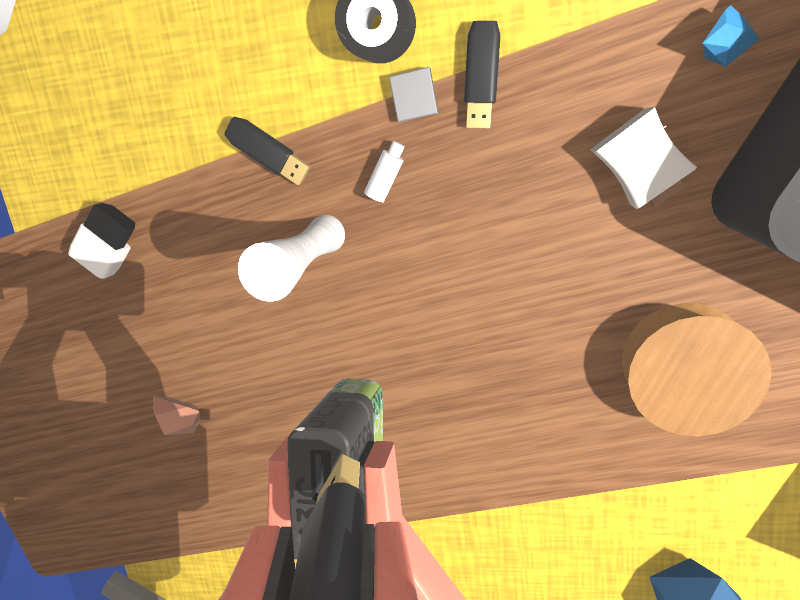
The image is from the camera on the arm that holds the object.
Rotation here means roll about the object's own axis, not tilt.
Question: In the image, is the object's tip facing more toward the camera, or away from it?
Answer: Away
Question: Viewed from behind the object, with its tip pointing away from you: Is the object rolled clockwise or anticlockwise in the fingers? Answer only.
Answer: Clockwise
